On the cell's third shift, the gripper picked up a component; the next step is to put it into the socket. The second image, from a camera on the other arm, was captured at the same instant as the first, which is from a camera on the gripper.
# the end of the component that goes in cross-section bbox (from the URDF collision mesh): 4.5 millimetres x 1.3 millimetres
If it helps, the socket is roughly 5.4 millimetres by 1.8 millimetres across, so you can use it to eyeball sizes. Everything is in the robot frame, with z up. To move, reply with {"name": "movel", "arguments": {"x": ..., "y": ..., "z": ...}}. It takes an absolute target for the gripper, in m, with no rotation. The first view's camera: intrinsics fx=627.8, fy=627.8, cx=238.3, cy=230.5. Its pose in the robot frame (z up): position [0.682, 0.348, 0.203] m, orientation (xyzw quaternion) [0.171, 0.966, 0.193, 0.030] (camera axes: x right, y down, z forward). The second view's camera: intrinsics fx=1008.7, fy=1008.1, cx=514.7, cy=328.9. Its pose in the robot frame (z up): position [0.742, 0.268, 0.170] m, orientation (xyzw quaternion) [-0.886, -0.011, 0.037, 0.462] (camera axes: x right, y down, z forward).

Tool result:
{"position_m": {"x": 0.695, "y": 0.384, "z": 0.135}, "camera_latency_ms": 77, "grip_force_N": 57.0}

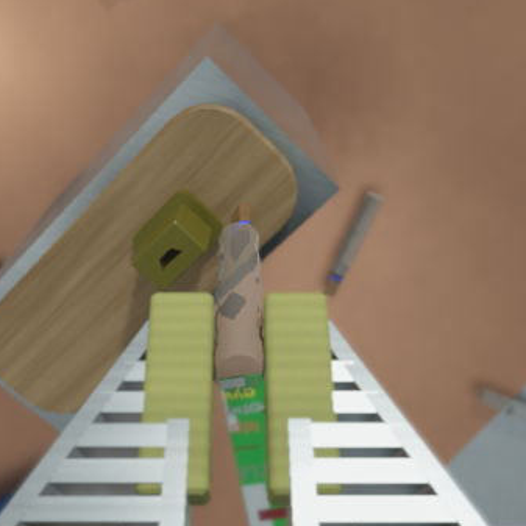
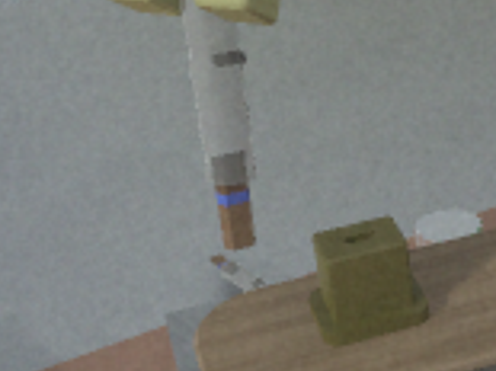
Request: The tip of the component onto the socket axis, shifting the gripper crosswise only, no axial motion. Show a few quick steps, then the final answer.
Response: Now at {"x": 0.695, "y": 0.384, "z": 0.135}
Move by {"x": 0.015, "y": 0.005, "z": 0.000}
x: 0.695 + 0.015 = 0.710
y: 0.384 + 0.005 = 0.389
z: 0.135 + 0.000 = 0.135
So: {"name": "movel", "arguments": {"x": 0.710, "y": 0.389, "z": 0.135}}
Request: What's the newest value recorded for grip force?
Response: 57.0 N
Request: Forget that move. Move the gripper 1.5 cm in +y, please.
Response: {"name": "movel", "arguments": {"x": 0.695, "y": 0.399, "z": 0.135}}
